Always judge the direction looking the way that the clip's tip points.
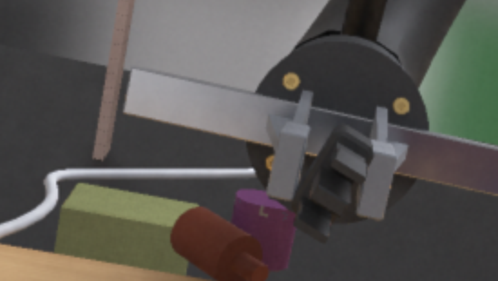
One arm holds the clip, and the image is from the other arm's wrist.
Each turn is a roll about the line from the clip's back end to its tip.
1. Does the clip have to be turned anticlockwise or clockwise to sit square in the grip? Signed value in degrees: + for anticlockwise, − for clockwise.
-19
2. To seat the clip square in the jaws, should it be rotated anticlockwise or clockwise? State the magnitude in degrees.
19 degrees clockwise
